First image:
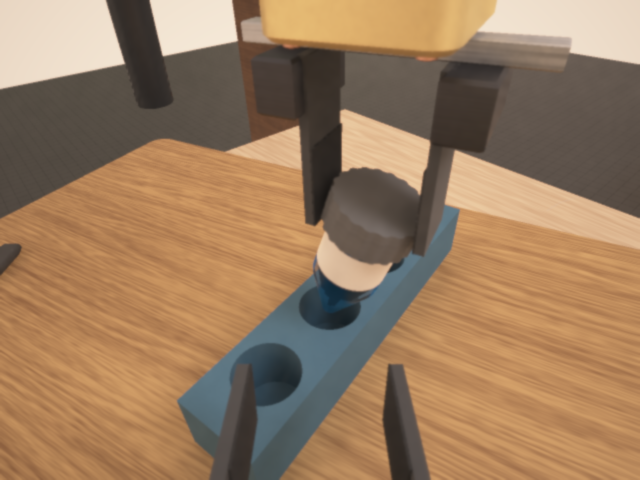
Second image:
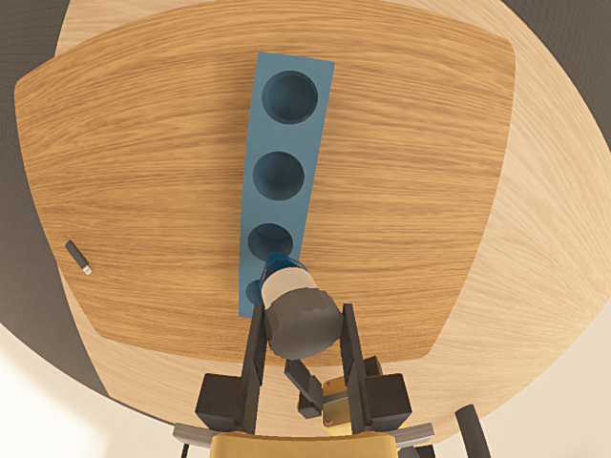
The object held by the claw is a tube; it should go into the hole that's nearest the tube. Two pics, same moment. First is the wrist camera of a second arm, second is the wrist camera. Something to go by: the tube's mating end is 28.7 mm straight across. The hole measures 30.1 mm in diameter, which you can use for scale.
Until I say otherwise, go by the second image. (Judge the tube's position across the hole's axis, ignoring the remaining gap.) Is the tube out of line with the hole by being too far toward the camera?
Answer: No

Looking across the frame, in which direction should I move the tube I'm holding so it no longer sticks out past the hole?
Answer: To the left.

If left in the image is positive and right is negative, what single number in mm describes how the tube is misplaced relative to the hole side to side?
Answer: -4 mm

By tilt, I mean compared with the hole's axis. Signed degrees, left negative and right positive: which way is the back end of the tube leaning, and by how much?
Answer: +18°

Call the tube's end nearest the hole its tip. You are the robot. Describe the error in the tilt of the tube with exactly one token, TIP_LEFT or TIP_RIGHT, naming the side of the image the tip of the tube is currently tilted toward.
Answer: TIP_LEFT

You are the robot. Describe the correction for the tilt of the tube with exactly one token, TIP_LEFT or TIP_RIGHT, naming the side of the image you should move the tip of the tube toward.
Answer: TIP_RIGHT
